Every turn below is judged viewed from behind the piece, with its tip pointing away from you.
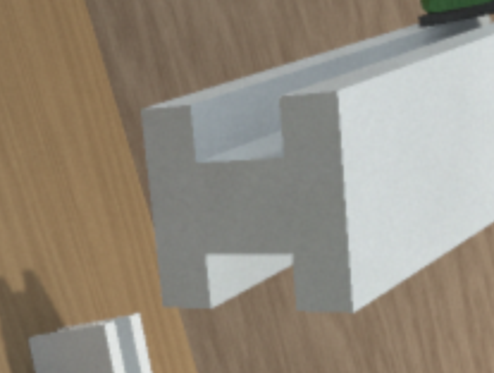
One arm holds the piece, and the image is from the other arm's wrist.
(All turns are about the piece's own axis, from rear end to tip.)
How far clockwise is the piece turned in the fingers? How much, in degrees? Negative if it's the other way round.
-4

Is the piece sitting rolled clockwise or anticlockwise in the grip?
anticlockwise

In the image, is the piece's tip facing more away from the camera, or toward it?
toward
